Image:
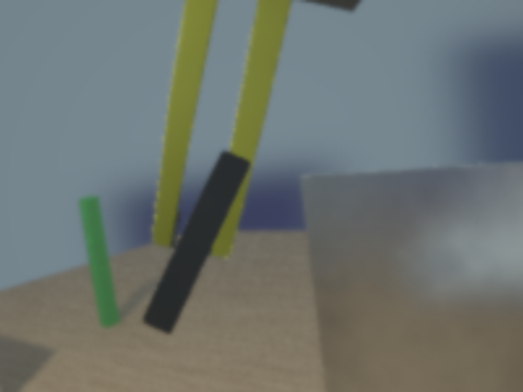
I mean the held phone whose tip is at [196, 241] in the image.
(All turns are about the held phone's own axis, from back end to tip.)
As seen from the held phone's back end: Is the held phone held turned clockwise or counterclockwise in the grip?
counterclockwise

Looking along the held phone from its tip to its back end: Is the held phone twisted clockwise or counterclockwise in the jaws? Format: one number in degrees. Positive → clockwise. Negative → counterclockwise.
15
